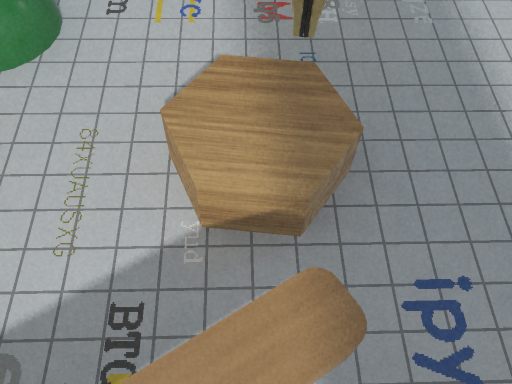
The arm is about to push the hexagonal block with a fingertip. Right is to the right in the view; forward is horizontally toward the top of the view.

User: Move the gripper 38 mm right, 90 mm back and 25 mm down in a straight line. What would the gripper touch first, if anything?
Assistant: The table
